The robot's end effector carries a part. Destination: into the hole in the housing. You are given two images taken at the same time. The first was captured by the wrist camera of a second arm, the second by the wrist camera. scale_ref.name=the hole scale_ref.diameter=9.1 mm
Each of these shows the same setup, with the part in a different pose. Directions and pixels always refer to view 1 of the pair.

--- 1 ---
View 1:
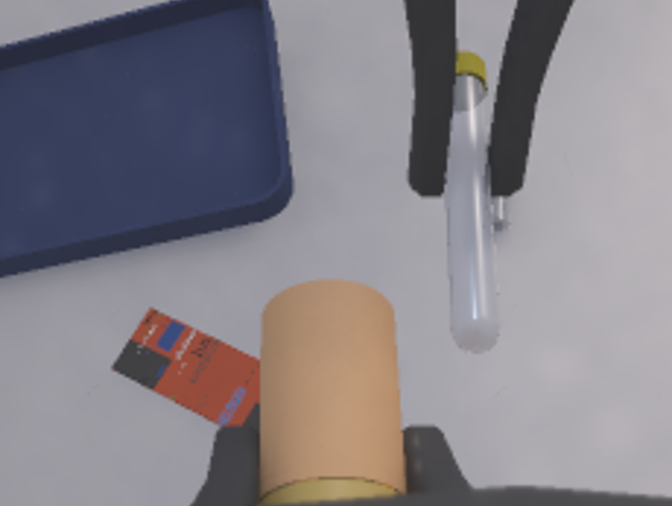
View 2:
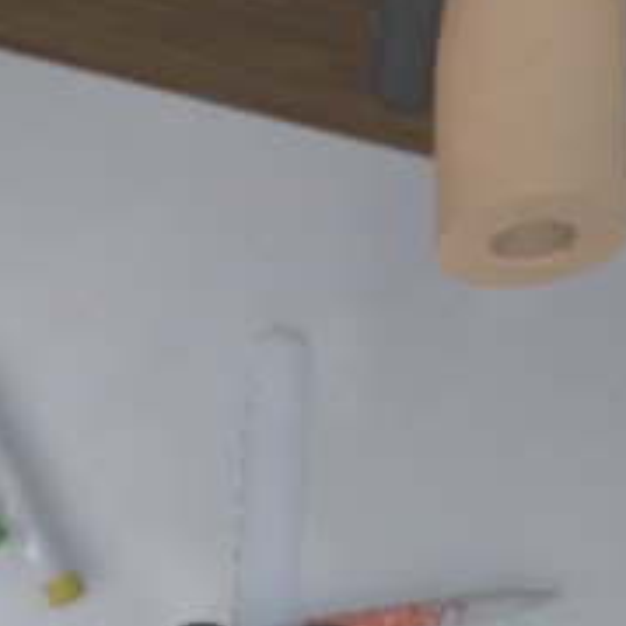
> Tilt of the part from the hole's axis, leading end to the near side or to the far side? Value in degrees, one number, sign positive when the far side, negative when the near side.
-1
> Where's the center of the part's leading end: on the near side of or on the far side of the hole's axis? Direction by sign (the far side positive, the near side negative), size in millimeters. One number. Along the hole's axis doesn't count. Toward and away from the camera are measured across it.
18.5
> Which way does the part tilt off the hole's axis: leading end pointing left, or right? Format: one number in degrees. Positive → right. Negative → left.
-3
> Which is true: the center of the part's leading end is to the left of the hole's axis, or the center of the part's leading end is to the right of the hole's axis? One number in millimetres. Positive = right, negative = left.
24.0
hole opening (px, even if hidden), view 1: [327, 320]
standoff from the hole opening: 3.7 mm

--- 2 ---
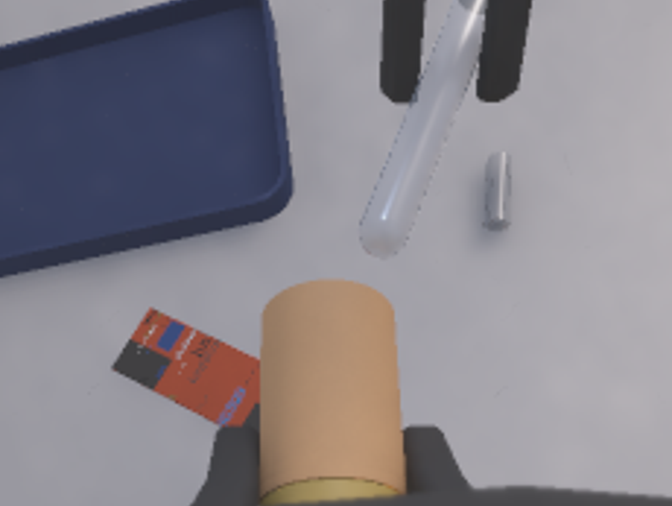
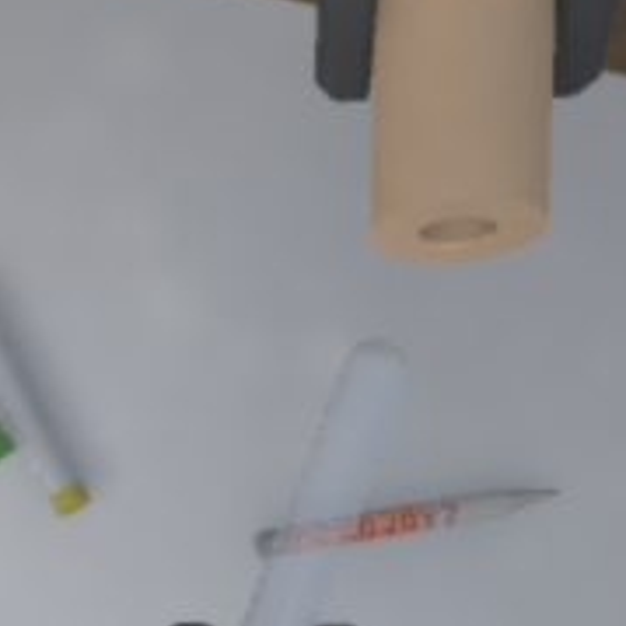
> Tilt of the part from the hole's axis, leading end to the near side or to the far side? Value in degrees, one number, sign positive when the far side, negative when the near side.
1
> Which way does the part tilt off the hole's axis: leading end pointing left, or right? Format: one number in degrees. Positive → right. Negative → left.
-21
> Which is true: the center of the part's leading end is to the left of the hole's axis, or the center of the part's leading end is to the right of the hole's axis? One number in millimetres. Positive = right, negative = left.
8.1
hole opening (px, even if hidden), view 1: [327, 320]
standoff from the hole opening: 13.2 mm

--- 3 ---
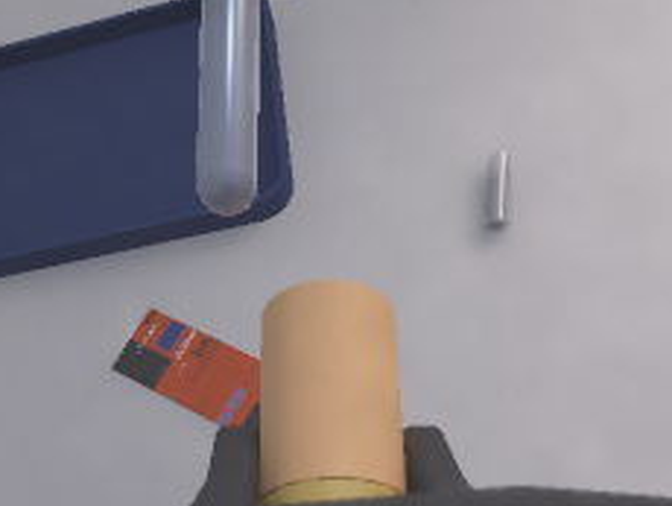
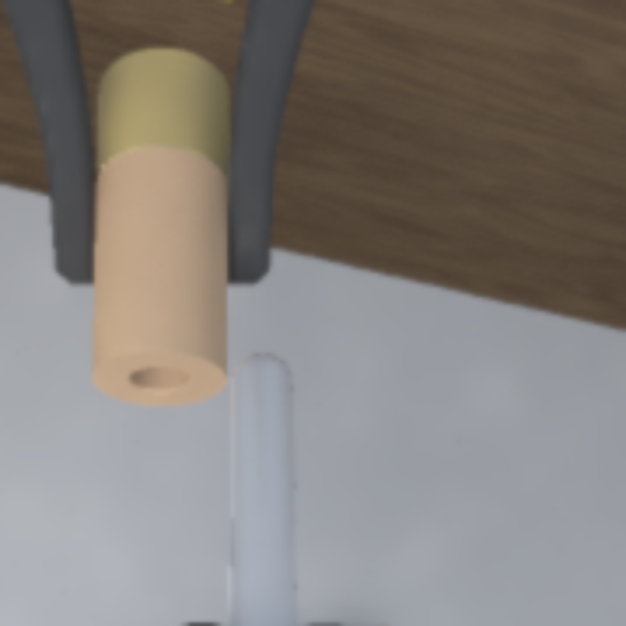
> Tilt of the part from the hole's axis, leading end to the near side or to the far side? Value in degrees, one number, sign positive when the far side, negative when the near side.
12
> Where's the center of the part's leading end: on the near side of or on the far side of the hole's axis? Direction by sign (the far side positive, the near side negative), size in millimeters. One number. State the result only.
-19.0
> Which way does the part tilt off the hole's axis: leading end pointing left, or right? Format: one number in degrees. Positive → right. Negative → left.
0
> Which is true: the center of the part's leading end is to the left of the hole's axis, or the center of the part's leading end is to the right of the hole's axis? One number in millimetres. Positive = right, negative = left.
-15.0
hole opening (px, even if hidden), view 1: [327, 320]
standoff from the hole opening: 5.0 mm

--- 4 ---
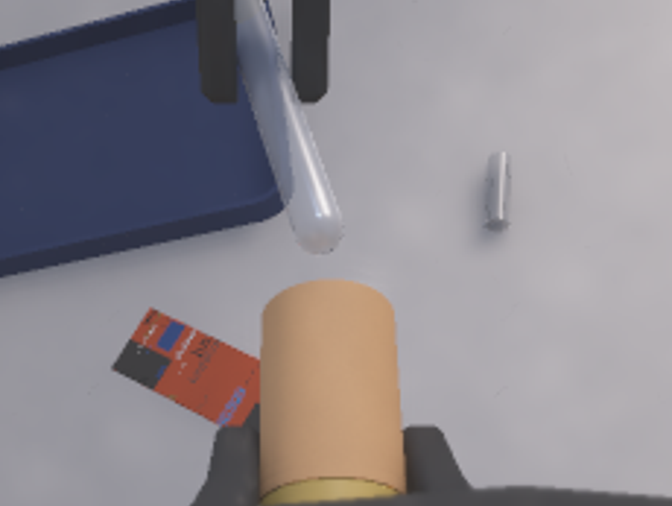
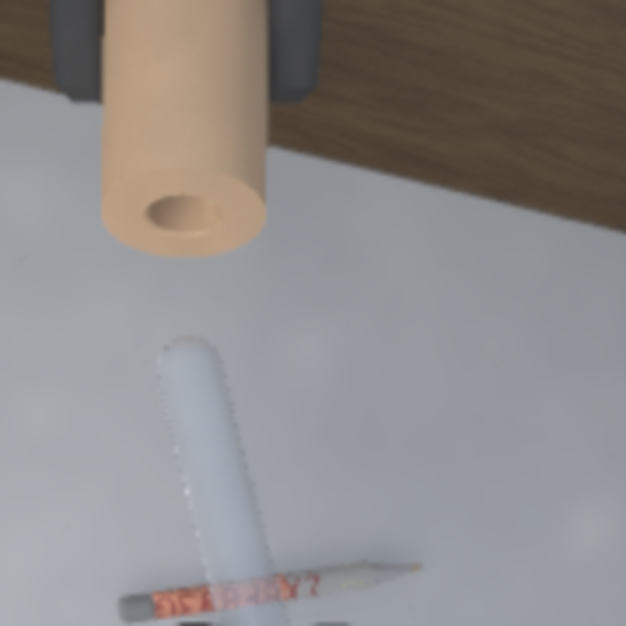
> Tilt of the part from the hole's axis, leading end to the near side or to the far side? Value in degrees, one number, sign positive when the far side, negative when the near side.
1
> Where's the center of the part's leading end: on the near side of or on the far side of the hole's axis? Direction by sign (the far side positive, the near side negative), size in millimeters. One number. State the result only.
1.6
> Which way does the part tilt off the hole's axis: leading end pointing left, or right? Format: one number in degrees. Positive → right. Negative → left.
14
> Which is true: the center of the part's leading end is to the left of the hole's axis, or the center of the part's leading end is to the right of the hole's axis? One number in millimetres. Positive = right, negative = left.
-0.1
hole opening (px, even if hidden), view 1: [327, 320]
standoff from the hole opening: 15.4 mm

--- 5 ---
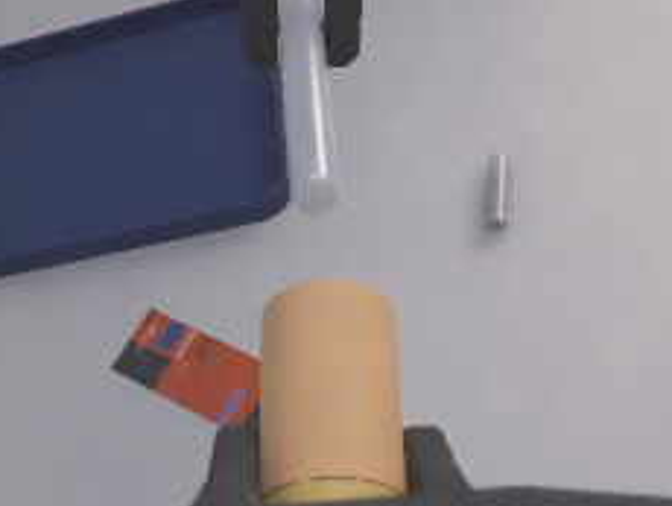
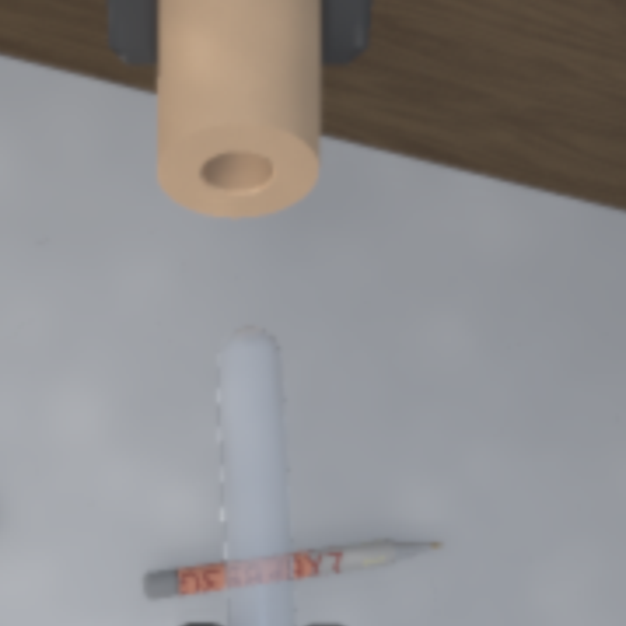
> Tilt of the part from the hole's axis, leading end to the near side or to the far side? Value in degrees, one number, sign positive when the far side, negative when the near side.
1
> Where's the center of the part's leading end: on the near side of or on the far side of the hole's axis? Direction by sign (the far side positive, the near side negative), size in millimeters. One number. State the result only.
-1.0
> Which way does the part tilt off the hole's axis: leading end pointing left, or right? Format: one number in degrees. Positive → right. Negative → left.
3
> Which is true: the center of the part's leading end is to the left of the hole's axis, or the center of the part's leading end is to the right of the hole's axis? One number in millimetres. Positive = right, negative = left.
-1.4
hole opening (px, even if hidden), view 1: [327, 320]
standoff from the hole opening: 21.2 mm
